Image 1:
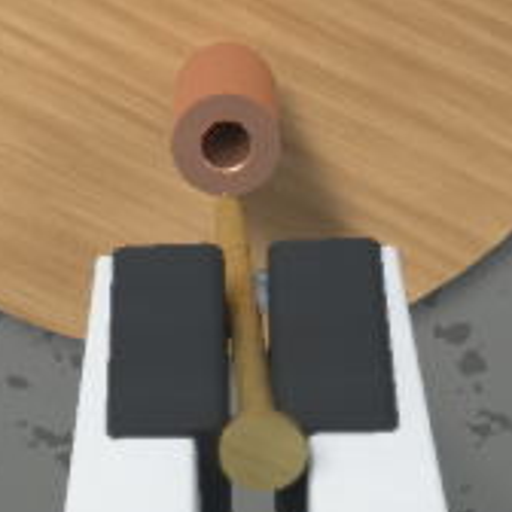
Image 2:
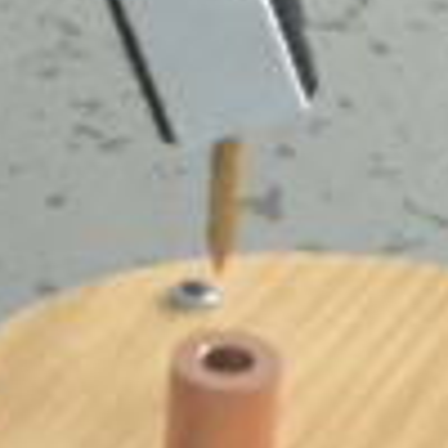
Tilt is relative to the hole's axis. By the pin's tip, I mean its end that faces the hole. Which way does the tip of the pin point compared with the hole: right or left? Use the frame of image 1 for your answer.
Left

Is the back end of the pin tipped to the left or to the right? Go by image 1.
right

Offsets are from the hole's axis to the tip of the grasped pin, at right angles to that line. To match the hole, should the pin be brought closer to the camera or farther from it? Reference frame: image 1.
Closer
